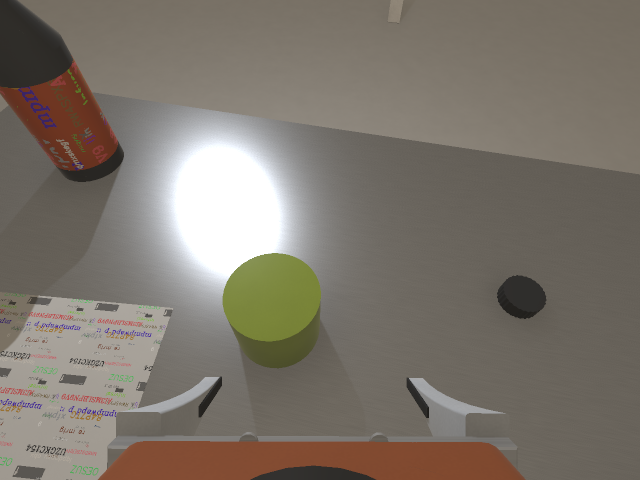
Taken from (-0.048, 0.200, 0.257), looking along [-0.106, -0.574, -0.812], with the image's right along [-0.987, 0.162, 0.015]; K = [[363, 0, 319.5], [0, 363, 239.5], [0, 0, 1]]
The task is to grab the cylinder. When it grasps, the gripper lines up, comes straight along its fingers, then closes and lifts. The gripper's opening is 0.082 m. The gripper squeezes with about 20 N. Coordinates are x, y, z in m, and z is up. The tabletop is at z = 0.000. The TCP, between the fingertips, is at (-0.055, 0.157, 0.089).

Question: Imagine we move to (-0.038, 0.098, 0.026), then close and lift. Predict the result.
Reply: It's held firmly, and lifts cleanly.

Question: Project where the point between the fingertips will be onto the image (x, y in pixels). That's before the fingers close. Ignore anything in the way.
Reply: (275, 321)

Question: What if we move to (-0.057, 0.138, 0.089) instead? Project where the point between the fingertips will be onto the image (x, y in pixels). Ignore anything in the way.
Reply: (312, 340)

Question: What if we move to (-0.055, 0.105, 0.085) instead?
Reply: (299, 284)

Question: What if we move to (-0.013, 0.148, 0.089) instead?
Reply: (217, 377)

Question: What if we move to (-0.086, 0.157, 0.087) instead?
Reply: (380, 371)

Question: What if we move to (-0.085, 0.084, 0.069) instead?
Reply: (343, 261)

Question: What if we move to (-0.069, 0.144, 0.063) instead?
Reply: (336, 366)

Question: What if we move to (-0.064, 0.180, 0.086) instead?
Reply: (344, 436)
